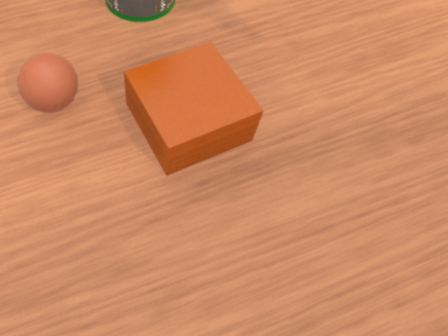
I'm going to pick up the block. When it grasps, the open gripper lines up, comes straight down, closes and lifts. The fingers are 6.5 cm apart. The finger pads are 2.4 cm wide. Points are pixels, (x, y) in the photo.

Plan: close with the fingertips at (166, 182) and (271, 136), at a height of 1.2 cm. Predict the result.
It's held firmly, and lifts cleanly.
